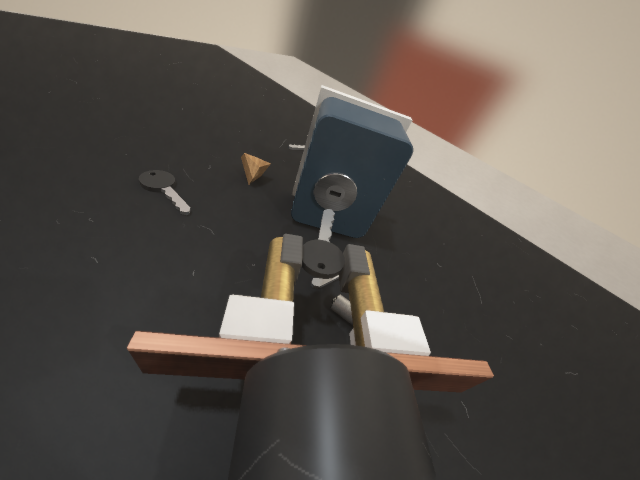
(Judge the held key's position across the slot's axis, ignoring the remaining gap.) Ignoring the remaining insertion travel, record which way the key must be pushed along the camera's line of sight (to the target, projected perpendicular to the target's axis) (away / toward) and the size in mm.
Away, 2 mm
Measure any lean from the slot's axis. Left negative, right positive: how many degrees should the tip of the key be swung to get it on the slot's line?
-3°
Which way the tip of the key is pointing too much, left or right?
It points too much to the right.
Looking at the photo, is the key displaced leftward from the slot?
Yes
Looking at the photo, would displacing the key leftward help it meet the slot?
No
